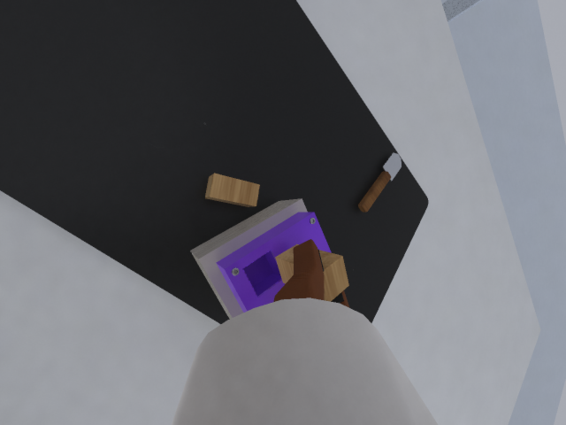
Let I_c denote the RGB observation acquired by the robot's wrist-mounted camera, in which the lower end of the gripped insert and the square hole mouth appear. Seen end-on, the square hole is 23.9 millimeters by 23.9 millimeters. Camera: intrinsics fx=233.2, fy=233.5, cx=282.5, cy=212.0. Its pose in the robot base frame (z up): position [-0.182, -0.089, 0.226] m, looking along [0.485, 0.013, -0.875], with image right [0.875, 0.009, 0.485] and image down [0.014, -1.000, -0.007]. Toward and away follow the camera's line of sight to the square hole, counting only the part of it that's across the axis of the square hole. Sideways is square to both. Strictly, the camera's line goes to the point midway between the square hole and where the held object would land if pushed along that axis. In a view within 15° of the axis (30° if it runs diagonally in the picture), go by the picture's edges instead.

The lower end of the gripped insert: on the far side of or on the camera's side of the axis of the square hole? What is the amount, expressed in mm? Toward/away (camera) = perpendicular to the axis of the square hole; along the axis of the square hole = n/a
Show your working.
Tip at (289, 262), square hole at (264, 273)
Gap along the axis ≈ 6.4 mm
Pushed straight in, it lands at (285, 261)
Its miss has a component of 14.5 px away from the camera
Scale that way ≈ 1.16 px/mm
Offset = 14.5 / 1.16 = 12.5 mm
So: 12.5 mm to the far side
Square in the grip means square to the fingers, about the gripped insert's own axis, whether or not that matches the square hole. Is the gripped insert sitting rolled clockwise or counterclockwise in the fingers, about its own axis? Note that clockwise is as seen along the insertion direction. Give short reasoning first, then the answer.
Across its tip, its midline runs from (286, 250) to (292, 274)
Square in the fingers, that would run from (283, 253) to (295, 271)
So it's rolled about 19° clockwise
So: Clockwise
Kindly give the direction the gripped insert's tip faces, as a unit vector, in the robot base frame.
[-0.13, 0.06, -0.99]
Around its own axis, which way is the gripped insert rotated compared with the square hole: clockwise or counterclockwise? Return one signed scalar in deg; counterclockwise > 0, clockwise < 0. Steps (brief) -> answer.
Across its tip, its midline runs from (286, 250) to (292, 274)
Matched to the square hole, that would run from (285, 251) to (294, 273)
So it's rolled about 6° clockwise
So: -6
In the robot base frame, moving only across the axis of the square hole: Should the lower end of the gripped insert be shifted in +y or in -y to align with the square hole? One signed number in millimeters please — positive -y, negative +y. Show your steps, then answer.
Move down in the image ≈ 14.1 mm, along [-0.44, -0.90, 0.00]
Move away from the camera ≈ -12.4 mm, along [0.90, -0.44, 0.00]
y: 14.1 × -0.9 + -12.4 × -0.44 = -7.2 mm
So: 7.2
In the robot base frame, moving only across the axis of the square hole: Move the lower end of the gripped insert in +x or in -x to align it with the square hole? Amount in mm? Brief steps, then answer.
Move down in the image ≈ 14.1 mm, along [-0.44, -0.90, 0.00]
Move away from the camera ≈ -12.4 mm, along [0.90, -0.44, 0.00]
x: 14.1 × -0.44 + -12.4 × 0.9 = -17.4 mm
So: 17.4 mm -x
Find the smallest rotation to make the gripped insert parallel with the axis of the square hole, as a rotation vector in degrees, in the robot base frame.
[-4, -8, 0]
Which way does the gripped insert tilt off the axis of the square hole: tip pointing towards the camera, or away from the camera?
Towards
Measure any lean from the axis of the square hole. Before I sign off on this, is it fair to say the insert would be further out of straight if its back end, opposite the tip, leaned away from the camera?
Yes
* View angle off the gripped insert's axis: 41°
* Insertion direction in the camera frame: [-0.48, 0.01, 0.87]
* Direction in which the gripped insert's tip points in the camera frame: [-0.60, -0.06, 0.80]
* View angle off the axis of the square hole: 28°
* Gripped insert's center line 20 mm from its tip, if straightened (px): (304, 268)
